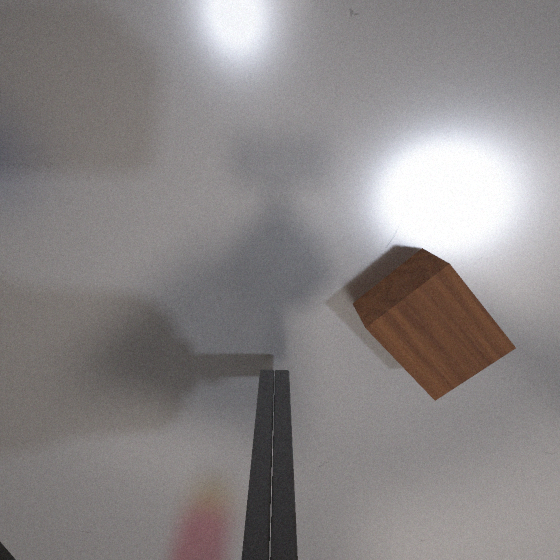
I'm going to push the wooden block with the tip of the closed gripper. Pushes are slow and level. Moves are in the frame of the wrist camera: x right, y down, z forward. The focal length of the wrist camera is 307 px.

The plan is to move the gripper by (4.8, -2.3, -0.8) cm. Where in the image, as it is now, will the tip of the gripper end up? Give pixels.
(412, 321)

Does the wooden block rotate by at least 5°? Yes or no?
Yes

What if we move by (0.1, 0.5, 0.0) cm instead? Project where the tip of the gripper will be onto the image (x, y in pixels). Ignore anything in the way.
(278, 395)
